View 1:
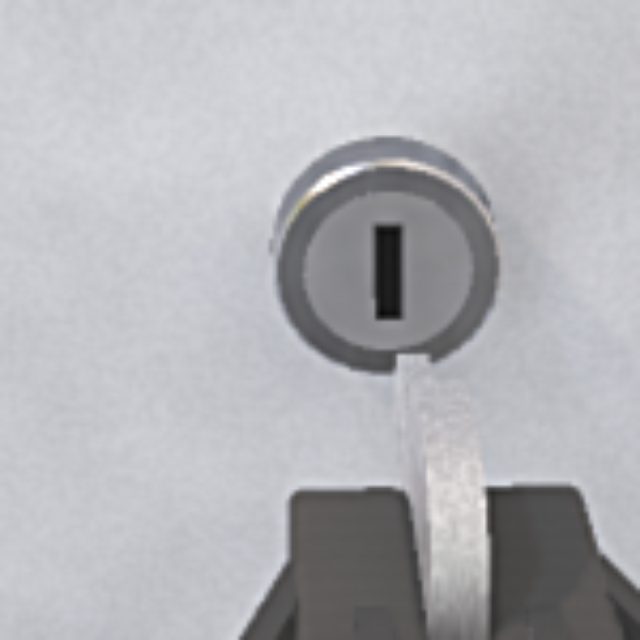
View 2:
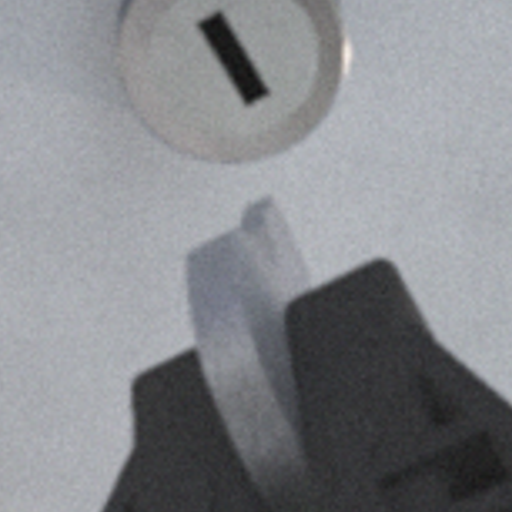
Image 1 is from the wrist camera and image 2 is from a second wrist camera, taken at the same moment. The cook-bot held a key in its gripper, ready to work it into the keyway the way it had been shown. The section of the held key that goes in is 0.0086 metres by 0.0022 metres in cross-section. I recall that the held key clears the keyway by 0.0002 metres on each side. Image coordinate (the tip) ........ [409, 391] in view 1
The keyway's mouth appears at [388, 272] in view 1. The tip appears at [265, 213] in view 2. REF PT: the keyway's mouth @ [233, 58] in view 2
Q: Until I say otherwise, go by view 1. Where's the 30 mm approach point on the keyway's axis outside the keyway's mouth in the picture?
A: [412, 425]
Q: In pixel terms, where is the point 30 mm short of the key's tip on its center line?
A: [440, 590]
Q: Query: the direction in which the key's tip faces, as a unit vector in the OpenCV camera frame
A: [-0.03, -0.47, 0.88]
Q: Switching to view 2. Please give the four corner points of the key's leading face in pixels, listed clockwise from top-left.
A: [244, 206], [271, 193], [286, 221], [260, 233]
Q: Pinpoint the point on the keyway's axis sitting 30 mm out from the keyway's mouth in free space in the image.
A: [255, 207]
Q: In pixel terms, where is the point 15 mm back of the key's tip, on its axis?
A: [282, 310]
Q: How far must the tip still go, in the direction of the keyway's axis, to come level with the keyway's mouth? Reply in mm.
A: 27.9 mm
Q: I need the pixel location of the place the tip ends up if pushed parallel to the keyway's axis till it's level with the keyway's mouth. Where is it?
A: [244, 75]
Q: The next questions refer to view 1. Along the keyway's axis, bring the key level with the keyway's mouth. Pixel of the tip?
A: [387, 252]
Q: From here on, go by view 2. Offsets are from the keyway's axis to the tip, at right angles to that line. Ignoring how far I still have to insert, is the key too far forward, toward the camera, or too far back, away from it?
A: It's too far back.
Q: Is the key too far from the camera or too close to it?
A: Too far from the camera, by 1.6 mm.
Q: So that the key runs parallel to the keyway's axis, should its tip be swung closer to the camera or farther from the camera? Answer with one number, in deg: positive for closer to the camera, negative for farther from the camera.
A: -1
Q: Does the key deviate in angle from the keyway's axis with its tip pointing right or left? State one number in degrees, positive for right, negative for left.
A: 0
